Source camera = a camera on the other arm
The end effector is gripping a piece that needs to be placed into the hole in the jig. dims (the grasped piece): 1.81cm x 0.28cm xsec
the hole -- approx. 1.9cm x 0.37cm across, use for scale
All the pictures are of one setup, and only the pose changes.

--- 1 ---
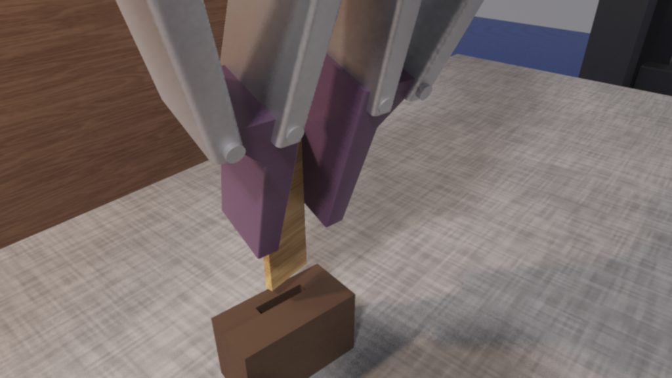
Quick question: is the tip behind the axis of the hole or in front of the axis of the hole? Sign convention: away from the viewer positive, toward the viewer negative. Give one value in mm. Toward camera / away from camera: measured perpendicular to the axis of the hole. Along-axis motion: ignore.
+4.1

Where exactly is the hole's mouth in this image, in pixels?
(281, 298)

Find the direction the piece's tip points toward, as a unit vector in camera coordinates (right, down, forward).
[0.00, 0.85, 0.52]

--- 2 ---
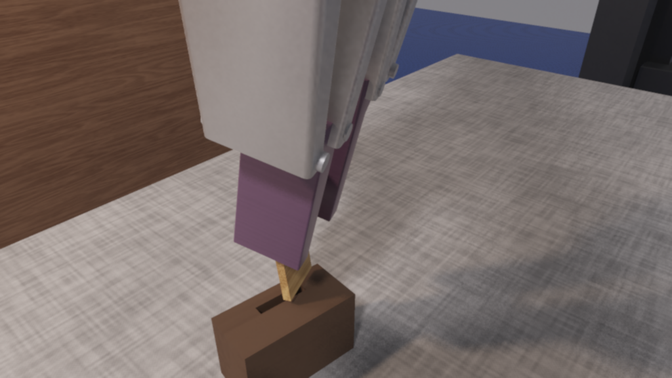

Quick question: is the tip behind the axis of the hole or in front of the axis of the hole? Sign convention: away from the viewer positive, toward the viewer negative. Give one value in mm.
+4.2

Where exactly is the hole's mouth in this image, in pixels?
(281, 298)

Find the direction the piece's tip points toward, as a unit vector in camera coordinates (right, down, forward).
[0.09, 0.84, 0.54]

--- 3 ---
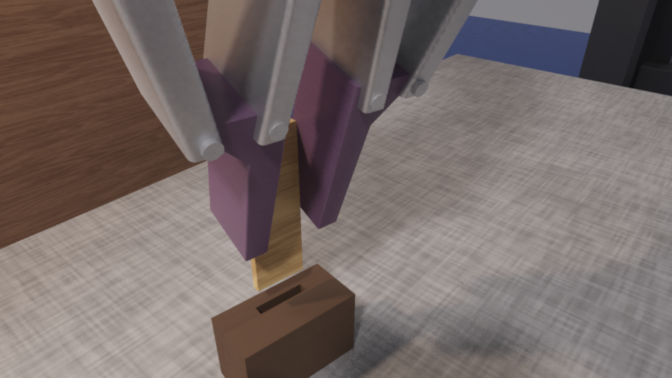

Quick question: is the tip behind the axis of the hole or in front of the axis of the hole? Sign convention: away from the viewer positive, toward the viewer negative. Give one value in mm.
-0.2

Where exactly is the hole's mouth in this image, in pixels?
(281, 298)

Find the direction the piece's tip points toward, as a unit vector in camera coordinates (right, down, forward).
[0.00, 0.85, 0.53]

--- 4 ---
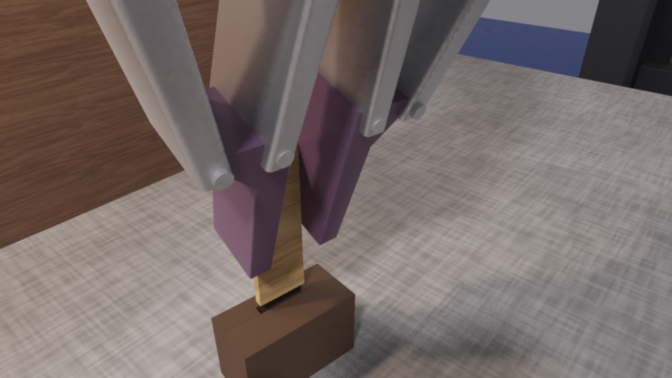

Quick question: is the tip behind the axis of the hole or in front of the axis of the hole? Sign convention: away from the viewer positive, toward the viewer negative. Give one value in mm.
0.0

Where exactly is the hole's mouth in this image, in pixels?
(281, 298)

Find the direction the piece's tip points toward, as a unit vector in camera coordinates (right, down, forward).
[0.00, 0.85, 0.52]

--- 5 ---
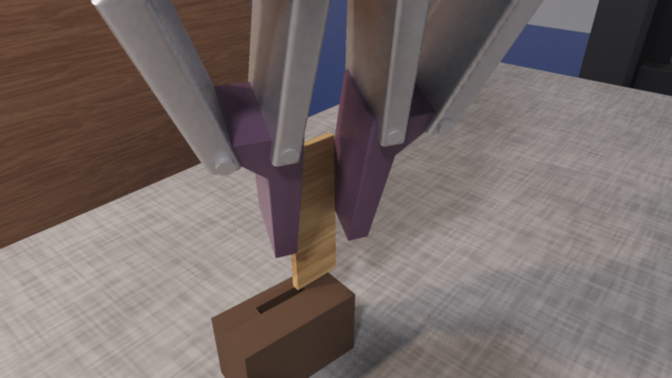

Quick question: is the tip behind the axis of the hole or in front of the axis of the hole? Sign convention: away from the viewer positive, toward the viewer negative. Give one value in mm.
+9.8

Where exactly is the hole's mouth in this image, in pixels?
(281, 298)

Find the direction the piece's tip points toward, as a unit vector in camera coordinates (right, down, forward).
[0.01, 0.83, 0.55]

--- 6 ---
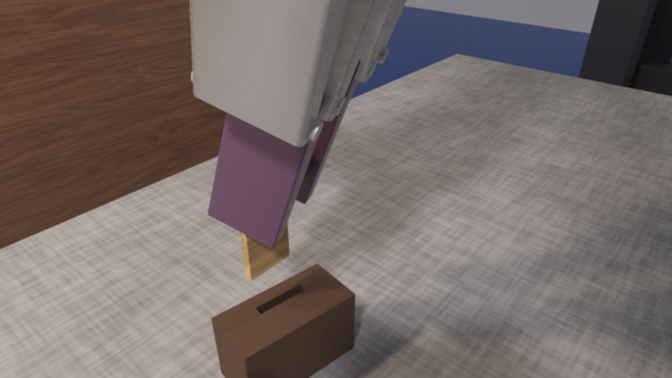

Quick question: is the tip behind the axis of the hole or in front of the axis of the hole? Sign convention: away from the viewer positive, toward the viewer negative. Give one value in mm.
+5.1

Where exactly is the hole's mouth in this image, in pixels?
(281, 298)

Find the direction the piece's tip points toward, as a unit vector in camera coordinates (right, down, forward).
[0.00, 0.85, 0.52]
